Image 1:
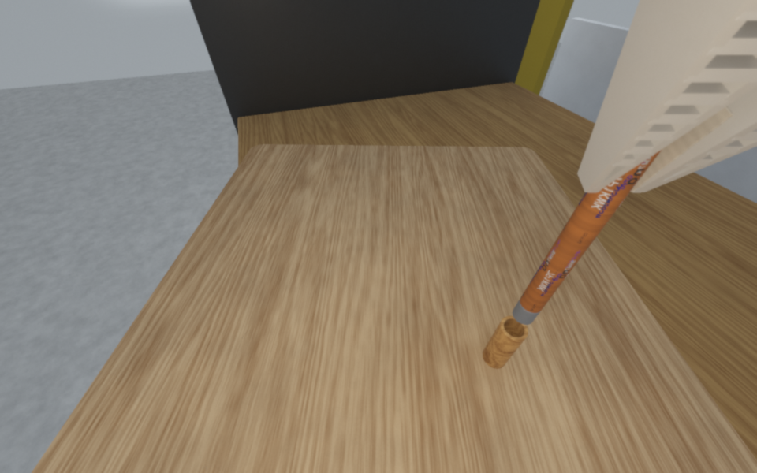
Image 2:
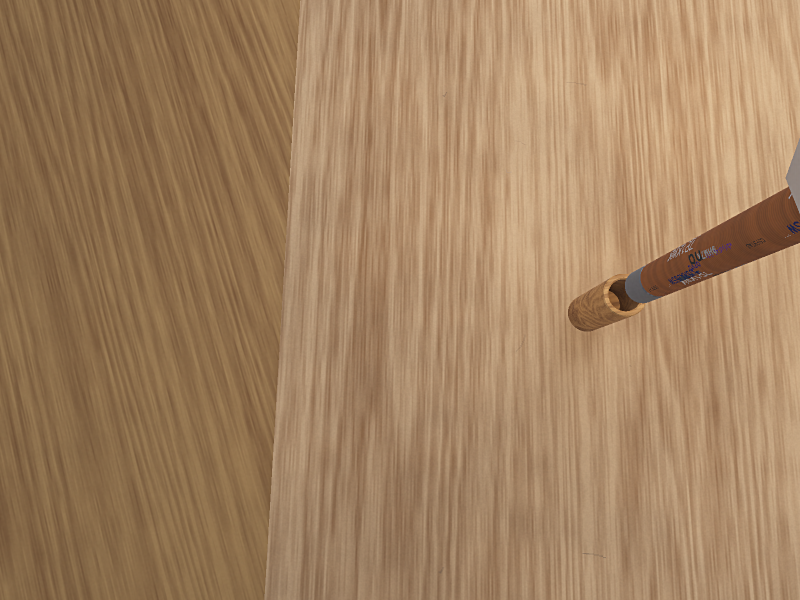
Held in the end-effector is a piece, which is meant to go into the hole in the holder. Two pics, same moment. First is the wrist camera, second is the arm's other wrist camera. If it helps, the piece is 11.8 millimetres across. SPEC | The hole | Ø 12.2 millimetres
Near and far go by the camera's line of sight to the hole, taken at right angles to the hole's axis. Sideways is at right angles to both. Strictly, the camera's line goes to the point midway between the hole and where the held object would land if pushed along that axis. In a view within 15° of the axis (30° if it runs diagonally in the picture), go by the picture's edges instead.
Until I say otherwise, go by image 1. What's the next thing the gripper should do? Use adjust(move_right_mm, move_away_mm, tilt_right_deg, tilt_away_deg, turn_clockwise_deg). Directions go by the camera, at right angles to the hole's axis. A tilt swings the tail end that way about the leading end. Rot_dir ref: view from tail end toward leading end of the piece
adjust(-0.1, 0.1, 0, 0, 0)
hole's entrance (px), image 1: [514, 327]
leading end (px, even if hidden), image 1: [522, 316]
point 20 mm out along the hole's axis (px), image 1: [526, 310]
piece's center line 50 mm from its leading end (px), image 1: [559, 261]
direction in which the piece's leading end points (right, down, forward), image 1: [0.00, 0.71, 0.71]
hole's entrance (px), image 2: [625, 295]
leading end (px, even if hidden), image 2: [640, 287]
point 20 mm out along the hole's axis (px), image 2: [648, 283]
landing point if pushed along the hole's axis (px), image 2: [625, 294]
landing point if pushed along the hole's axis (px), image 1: [514, 327]
